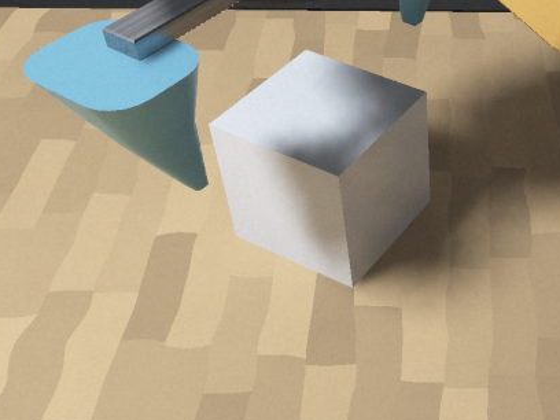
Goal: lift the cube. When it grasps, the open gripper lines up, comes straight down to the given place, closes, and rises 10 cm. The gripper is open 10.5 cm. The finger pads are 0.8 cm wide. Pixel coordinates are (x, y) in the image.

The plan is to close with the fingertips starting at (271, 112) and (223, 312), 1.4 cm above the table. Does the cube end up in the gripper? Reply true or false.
false
